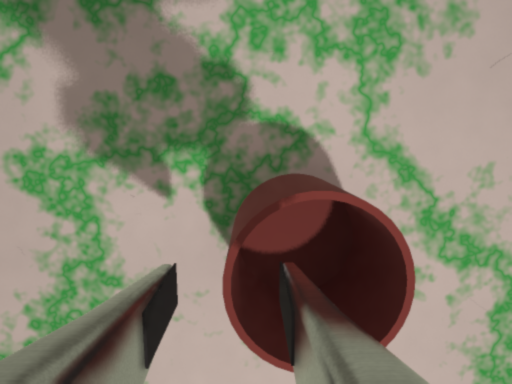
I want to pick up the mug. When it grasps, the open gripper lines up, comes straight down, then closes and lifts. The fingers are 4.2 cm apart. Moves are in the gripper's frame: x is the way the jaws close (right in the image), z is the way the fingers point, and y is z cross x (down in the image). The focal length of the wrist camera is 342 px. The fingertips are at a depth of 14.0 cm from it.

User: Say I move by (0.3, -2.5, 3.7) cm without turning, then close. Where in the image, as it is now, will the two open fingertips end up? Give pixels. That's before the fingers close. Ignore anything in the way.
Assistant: (197, 207) and (279, 206)

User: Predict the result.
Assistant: A finger hits the mug on the way in.

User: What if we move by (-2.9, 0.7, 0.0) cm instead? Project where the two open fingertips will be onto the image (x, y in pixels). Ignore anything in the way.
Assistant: (107, 301) and (209, 300)

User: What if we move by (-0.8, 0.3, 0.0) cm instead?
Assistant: (157, 291) and (259, 289)
